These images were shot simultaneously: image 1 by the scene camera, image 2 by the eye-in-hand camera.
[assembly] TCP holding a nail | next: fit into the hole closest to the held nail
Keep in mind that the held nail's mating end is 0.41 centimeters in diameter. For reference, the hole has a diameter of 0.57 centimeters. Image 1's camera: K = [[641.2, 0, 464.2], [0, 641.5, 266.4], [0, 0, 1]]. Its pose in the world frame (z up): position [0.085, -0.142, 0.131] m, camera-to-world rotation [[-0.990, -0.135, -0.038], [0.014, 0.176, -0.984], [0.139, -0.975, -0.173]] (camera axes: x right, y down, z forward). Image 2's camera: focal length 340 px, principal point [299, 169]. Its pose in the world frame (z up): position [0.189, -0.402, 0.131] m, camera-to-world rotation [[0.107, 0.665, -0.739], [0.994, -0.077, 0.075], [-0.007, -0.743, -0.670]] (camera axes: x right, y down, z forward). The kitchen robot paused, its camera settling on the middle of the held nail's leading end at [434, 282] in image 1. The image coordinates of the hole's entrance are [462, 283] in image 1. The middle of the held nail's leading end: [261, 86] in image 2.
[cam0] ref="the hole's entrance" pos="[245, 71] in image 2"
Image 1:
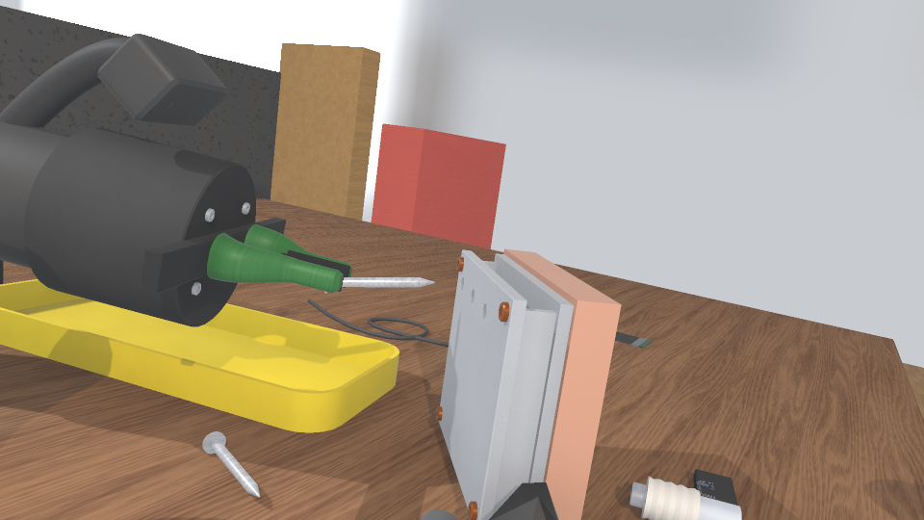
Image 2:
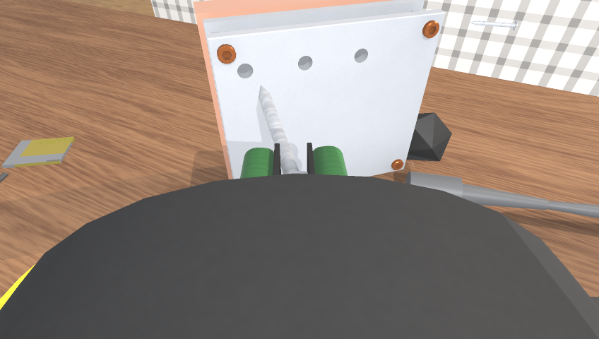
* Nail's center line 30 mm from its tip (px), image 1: [361, 282]
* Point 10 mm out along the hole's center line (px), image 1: [439, 281]
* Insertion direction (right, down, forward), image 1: [0.97, 0.10, 0.21]
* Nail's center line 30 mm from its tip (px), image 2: [282, 146]
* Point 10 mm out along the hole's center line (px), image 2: [250, 83]
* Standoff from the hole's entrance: 1.3 cm
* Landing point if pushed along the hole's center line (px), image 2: [254, 69]
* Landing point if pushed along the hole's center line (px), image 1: [463, 285]
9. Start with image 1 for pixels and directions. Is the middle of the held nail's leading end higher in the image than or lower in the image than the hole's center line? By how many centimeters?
Lower, 0.1 cm
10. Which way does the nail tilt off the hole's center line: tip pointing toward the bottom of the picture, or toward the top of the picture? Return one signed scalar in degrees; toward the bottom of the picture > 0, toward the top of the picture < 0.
-5
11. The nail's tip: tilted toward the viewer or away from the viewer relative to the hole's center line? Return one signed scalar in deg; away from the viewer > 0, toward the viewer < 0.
-1
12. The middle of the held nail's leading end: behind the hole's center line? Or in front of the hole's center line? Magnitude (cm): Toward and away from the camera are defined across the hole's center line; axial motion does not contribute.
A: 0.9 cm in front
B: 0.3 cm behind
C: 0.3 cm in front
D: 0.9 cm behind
C
